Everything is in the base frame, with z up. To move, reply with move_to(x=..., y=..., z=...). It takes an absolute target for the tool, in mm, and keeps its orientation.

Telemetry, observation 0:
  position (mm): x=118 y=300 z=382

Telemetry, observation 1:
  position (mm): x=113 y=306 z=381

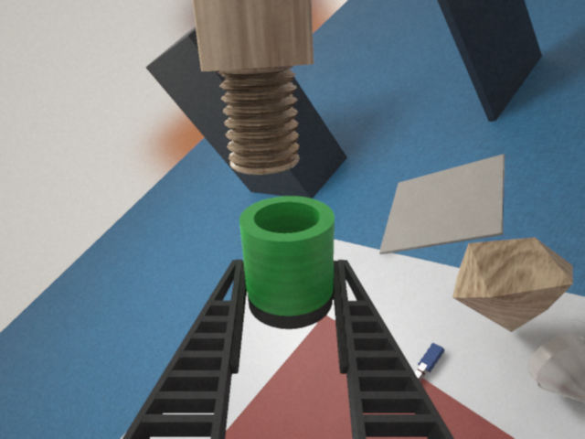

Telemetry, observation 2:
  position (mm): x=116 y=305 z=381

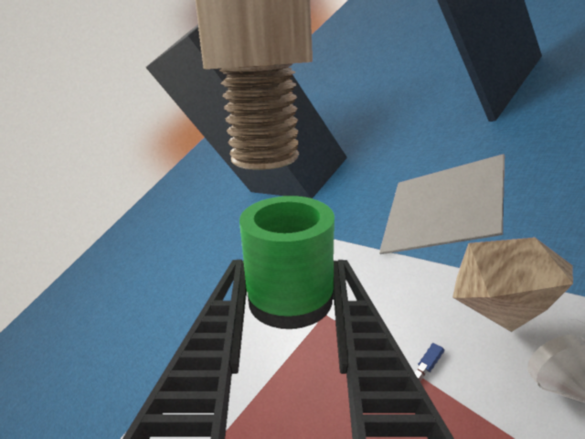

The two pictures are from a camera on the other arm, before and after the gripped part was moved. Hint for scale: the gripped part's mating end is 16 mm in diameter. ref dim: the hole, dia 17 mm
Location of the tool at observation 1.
x=113 y=306 z=381
